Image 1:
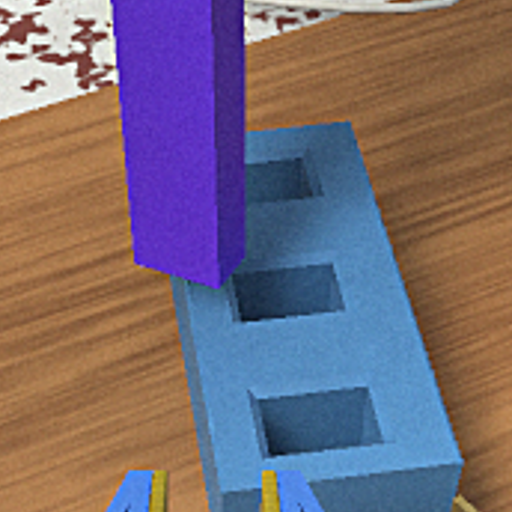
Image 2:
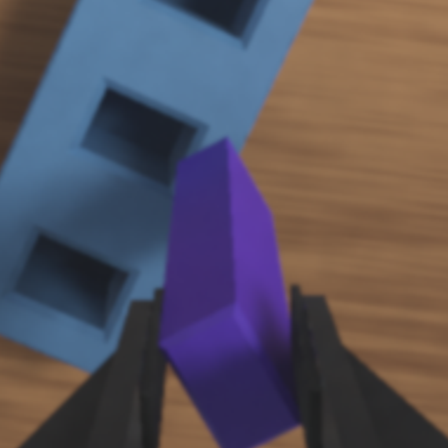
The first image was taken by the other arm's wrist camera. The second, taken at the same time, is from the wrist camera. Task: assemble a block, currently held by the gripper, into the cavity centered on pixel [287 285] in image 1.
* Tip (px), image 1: [190, 263]
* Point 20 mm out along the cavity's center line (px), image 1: [290, 196]
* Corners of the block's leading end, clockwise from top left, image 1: [165, 240], [238, 262], [216, 289], [141, 265]
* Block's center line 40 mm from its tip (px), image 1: [179, 45]
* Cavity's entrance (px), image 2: [138, 138]
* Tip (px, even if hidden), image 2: [224, 186]
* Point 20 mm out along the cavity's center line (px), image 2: [136, 157]
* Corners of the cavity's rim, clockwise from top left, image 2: [106, 87], [198, 129], [170, 189], [78, 148]
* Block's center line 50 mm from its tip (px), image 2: [228, 287]
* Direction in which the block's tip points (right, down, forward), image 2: [0.02, -0.22, 0.98]
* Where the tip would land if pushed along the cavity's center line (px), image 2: [222, 178]
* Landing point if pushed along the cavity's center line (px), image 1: [192, 296]
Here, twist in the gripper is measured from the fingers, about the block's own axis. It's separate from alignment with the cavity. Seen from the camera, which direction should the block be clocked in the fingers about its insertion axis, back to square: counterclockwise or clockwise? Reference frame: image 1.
clockwise
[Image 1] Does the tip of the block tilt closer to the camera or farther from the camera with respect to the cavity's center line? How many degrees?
Closer, 5°
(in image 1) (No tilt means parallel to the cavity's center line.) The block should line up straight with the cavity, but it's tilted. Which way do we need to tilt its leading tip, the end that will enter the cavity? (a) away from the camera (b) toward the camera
a
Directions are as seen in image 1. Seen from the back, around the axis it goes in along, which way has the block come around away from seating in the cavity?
Clockwise
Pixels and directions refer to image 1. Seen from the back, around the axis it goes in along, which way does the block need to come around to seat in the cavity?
Counterclockwise
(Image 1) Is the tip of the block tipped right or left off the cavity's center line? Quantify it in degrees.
0°
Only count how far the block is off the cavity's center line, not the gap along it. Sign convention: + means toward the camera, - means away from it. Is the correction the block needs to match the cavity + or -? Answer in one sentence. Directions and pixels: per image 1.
The correction is -.
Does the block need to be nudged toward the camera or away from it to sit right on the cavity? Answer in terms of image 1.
Away from it
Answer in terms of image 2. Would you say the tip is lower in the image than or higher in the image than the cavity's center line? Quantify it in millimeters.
Lower, 8 mm
